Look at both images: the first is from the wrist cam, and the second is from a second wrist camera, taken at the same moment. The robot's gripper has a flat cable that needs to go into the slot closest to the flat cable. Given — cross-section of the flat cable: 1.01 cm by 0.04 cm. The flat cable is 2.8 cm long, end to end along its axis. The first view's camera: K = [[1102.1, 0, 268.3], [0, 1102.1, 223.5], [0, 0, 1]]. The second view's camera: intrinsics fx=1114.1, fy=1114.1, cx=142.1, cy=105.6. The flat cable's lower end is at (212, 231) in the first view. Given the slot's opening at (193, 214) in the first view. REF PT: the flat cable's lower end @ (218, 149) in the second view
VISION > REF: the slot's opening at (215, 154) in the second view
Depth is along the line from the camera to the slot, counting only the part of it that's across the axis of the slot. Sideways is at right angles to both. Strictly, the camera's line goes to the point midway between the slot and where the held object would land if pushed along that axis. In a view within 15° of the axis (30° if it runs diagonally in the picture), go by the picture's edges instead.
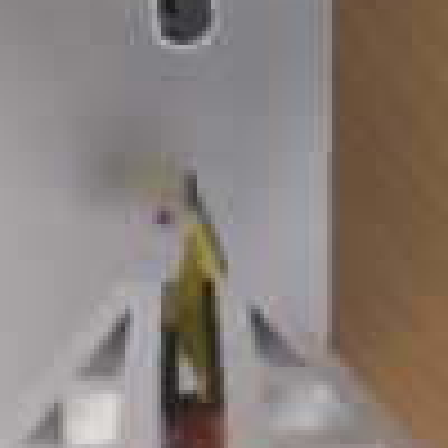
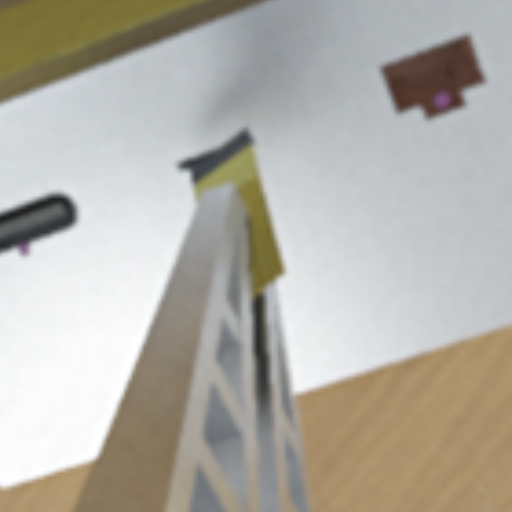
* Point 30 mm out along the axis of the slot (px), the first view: (257, 328)
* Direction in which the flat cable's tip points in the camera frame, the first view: [0.04, -0.42, 0.90]
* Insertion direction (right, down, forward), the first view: [-0.27, -0.38, 0.89]
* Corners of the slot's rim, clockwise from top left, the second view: (177, 164), (250, 136), (253, 144), (180, 171)
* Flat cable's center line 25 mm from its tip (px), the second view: (247, 277)
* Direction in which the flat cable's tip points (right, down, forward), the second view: [-0.08, -0.56, 0.82]
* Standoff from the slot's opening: 0.0031 m
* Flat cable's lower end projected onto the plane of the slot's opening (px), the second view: (218, 141)
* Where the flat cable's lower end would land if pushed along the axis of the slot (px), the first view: (206, 221)

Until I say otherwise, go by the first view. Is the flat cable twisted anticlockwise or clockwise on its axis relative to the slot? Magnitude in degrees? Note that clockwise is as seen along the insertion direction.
Anticlockwise, 19 degrees

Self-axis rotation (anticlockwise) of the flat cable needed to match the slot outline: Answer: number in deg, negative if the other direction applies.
-19

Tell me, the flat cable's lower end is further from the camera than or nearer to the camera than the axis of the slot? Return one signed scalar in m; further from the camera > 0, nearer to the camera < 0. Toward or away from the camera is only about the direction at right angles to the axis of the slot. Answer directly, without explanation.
+0.0018

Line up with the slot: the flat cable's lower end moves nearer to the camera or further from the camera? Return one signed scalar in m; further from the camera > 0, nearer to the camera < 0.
-0.0018

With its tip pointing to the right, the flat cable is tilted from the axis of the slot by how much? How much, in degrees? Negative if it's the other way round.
+17

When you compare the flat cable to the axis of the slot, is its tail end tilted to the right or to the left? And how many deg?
Left, 17 degrees

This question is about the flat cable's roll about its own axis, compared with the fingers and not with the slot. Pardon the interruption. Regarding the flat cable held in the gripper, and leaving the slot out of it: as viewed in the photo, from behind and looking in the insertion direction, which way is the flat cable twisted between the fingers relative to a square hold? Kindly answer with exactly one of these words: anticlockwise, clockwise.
anticlockwise

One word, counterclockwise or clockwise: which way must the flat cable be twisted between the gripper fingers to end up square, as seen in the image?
clockwise
